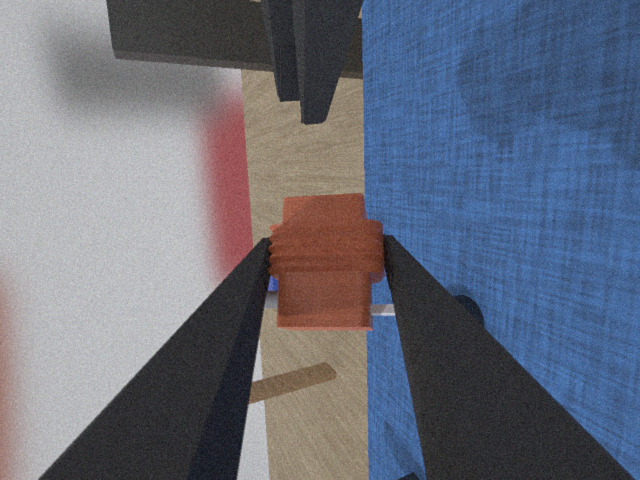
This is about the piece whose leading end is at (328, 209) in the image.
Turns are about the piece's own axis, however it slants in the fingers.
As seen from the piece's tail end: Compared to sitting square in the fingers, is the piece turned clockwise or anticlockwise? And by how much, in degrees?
Anticlockwise, 9 degrees
